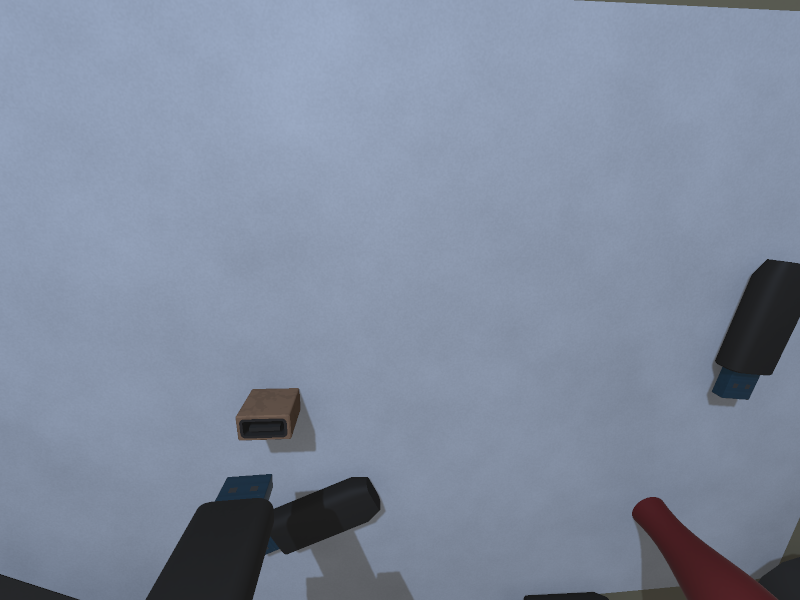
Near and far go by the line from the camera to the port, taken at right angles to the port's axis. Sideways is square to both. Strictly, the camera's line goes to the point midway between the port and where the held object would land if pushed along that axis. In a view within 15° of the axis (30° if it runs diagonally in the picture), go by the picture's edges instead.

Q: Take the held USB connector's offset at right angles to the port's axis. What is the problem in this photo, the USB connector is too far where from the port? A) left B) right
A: B
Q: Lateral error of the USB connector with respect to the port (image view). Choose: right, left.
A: Right
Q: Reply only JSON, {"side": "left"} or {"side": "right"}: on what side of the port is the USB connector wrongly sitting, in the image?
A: {"side": "right"}
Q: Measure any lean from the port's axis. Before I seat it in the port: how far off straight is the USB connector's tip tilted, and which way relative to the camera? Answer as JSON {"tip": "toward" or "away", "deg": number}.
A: {"tip": "away", "deg": 7}
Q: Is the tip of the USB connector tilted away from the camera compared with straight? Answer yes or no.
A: yes
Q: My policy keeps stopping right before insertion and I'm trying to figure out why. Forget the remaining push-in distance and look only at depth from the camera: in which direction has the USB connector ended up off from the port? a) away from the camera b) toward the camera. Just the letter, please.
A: a
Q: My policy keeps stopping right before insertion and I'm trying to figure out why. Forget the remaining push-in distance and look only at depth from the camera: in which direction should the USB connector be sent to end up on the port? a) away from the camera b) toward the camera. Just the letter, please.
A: b
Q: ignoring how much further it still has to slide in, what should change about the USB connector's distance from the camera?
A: make it closer
